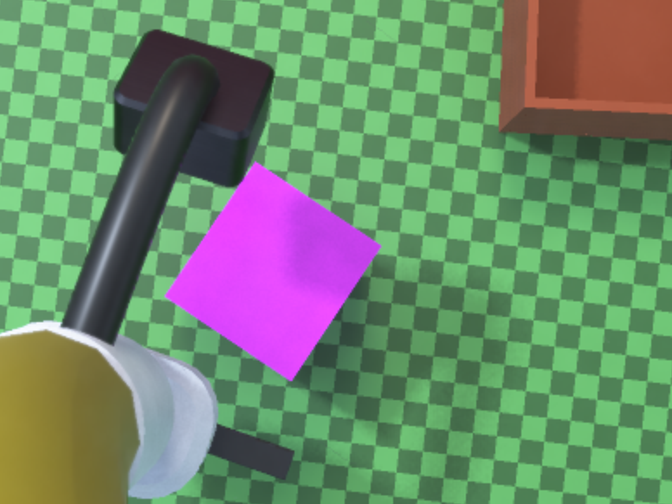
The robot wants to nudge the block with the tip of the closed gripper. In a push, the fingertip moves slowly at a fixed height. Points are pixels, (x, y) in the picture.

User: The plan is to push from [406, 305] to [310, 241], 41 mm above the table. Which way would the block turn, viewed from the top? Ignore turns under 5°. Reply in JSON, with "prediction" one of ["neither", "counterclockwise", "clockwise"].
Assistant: {"prediction": "counterclockwise"}
